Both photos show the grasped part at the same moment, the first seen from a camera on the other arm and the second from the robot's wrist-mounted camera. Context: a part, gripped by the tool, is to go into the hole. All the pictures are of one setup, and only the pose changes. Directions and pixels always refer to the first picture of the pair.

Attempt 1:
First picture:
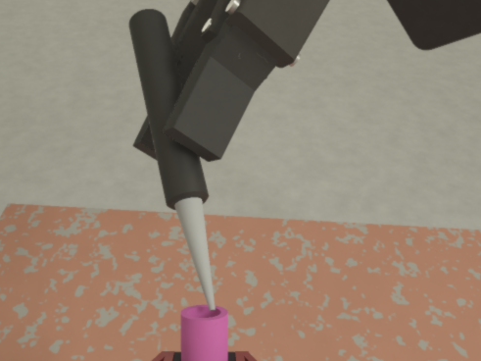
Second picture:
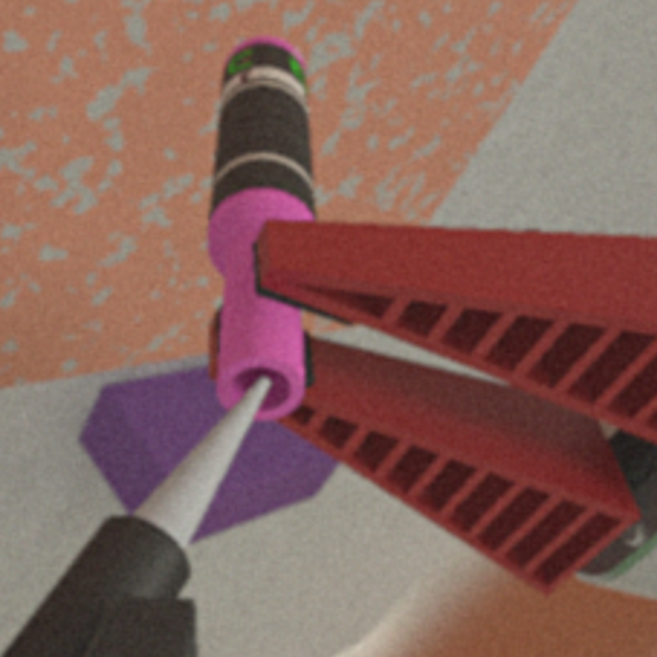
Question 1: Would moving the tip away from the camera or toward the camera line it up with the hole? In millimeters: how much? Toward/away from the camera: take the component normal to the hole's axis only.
Toward, 0.3 mm
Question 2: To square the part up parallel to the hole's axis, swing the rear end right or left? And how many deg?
Right, 13°
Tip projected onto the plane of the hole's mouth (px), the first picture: x=212, y=311
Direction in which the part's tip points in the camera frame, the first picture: [0.23, 0.94, -0.26]

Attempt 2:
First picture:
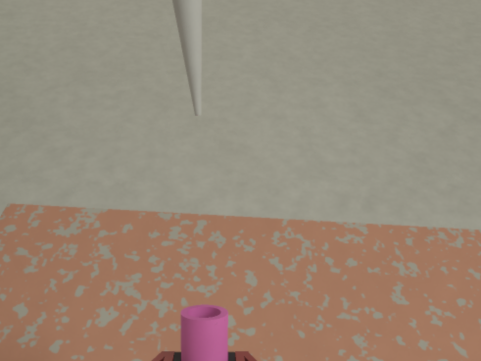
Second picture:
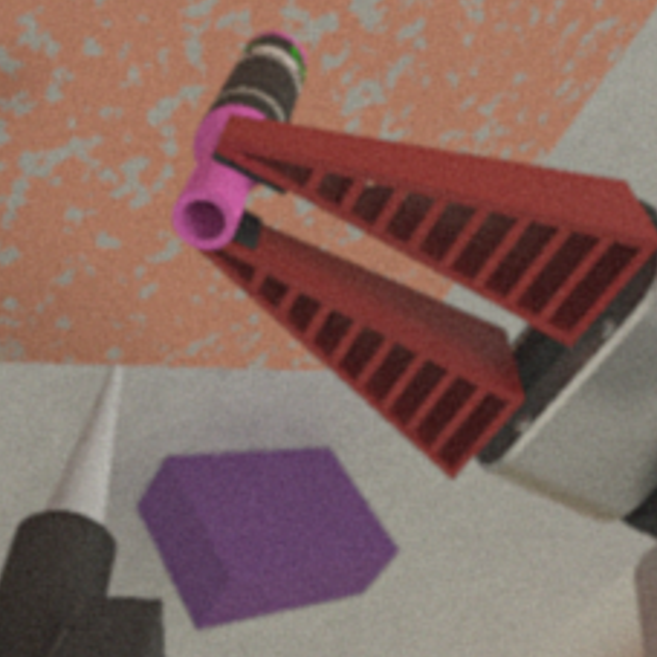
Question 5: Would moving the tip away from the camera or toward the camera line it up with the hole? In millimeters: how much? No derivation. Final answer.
Toward, 3.0 mm
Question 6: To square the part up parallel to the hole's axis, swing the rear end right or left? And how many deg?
Right, 5°
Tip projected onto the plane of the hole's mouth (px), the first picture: x=199, y=308
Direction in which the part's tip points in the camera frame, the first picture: [0.09, 0.96, 0.25]

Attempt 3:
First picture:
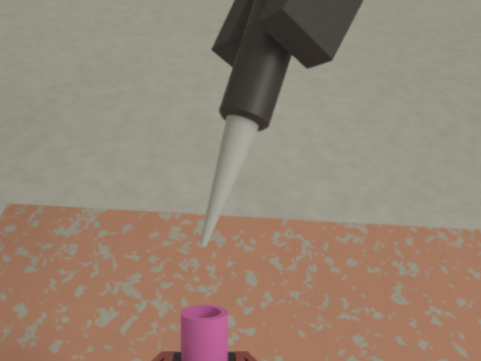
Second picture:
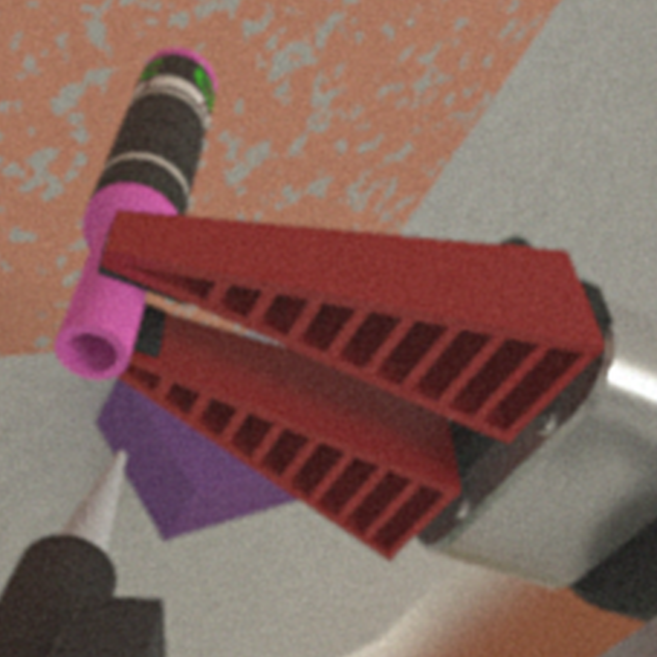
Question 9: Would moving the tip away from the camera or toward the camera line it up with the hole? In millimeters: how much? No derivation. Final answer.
Away, 10.3 mm
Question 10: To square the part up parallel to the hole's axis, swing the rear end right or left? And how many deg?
Left, 18°
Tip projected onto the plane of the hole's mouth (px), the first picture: x=203, y=324
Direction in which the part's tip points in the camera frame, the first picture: [-0.31, 0.95, -0.01]

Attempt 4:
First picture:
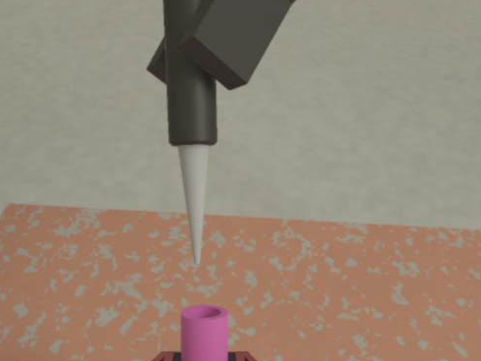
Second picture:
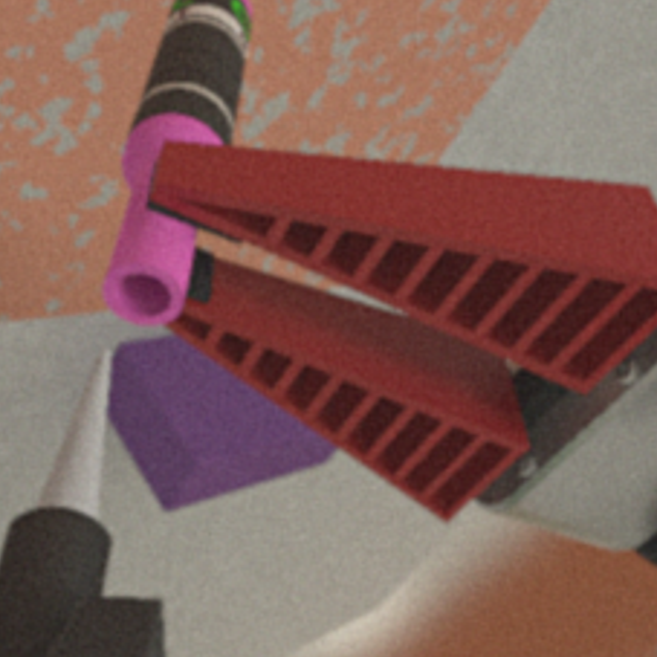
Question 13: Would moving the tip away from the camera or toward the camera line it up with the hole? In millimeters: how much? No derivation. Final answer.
Toward, 3.5 mm
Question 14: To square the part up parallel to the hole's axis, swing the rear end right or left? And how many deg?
Right, 1°
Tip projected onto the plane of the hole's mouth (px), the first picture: x=197, y=308
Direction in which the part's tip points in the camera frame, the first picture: [0.02, 0.99, 0.16]
